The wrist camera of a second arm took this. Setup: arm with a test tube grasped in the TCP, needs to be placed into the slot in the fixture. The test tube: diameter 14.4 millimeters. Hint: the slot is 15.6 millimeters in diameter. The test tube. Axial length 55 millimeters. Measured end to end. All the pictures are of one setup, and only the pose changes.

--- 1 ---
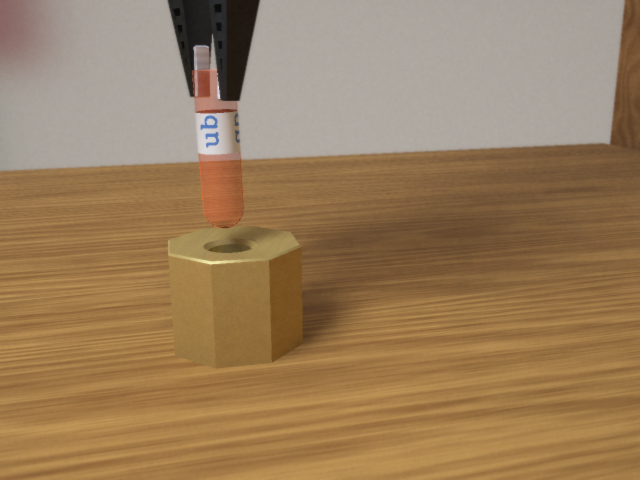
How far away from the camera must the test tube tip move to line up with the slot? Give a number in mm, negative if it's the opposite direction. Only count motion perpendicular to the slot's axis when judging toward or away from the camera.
-2.6

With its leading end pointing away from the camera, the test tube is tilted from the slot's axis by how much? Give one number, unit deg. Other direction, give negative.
0.3

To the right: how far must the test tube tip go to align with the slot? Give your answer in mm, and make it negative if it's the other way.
1.6
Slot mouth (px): [230, 245]
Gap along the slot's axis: 6.0 mm

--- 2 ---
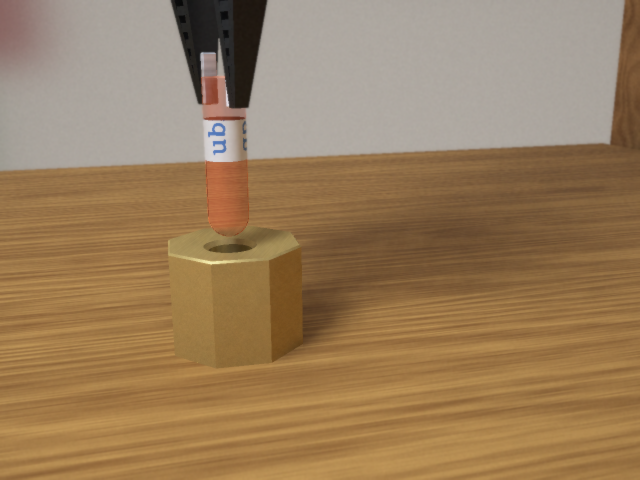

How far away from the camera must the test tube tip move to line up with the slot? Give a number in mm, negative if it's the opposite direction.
0.3

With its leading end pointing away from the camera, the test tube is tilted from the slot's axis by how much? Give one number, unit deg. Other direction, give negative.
0.5

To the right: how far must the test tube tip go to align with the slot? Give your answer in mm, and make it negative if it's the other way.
0.1
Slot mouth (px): [230, 245]
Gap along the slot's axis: 3.8 mm

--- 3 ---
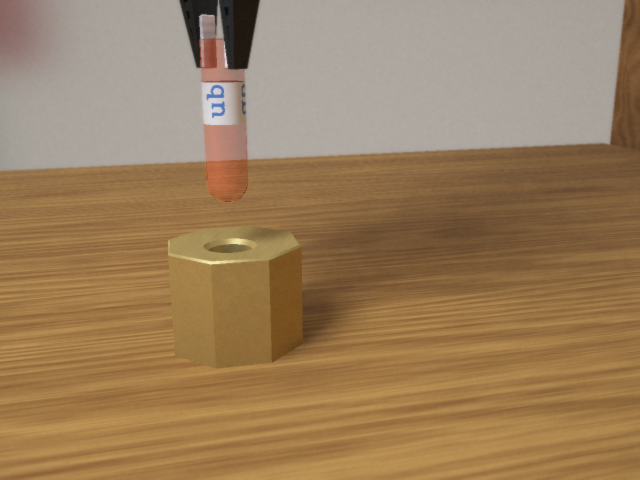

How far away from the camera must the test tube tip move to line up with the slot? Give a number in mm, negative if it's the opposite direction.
0.0

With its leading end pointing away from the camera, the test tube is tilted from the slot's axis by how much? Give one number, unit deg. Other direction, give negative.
0.0

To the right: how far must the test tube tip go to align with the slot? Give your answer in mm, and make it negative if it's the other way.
0.0
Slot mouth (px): [230, 245]
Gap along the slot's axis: 16.0 mm

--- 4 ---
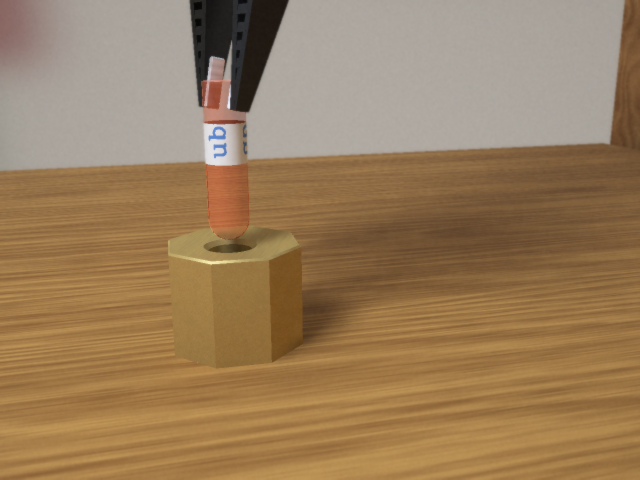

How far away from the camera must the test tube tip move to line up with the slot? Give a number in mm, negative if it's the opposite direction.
0.0

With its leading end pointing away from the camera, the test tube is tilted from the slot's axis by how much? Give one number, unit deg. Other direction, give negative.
0.0

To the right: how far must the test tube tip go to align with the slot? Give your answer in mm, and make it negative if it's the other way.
0.0
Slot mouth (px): [230, 245]
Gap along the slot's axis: 2.5 mm

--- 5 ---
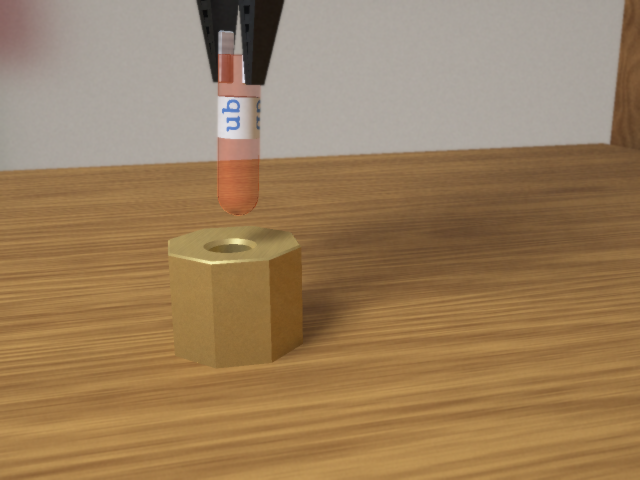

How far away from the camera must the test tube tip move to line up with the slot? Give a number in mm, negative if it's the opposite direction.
-0.9

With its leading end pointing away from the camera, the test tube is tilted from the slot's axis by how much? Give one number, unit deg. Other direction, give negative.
-1.5

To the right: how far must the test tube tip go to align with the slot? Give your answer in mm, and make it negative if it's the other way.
-3.2
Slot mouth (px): [230, 245]
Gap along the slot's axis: 10.9 mm

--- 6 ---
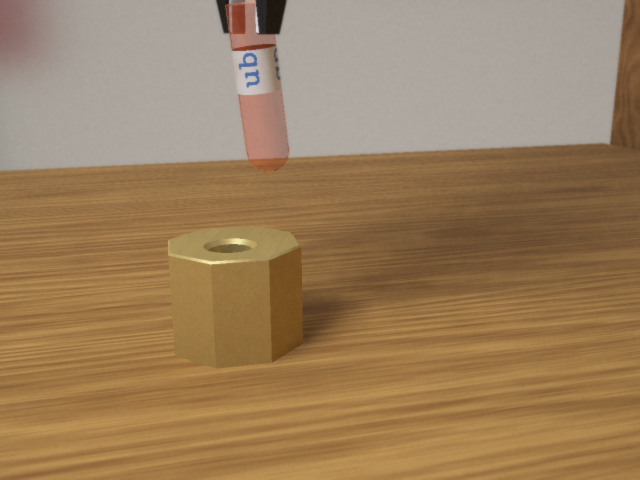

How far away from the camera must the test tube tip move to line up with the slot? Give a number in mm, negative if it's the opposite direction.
4.3

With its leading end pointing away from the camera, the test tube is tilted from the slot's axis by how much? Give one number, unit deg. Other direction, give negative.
6.2

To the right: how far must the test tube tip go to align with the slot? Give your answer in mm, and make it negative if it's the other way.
-14.9
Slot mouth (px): [230, 245]
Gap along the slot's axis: 27.4 mm

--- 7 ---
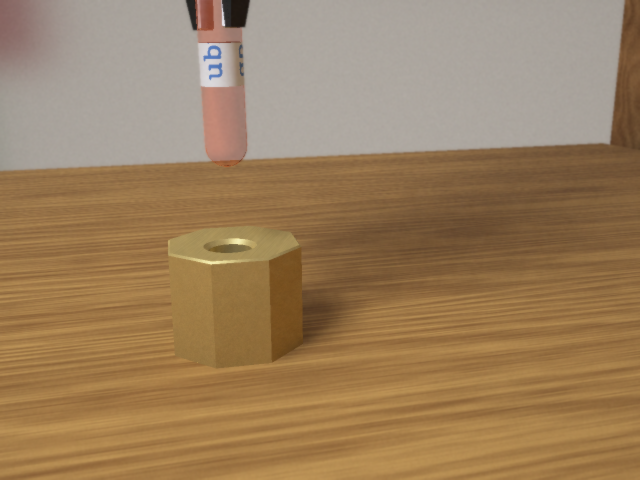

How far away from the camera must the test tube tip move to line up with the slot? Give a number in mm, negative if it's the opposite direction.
0.2

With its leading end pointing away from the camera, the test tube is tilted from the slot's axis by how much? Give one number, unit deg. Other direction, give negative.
2.1

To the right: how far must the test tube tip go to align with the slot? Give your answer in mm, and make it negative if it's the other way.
-0.2
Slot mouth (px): [230, 245]
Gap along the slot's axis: 28.6 mm

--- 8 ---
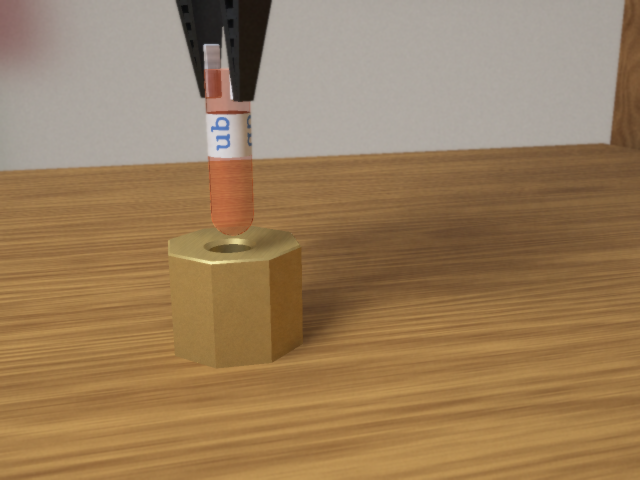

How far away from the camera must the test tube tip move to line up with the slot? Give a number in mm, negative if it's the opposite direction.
9.8

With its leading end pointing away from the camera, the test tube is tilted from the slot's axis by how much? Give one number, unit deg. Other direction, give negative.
0.0

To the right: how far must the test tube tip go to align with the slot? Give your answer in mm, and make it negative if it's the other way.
-1.2
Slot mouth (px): [230, 245]
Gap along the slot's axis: 6.5 mm
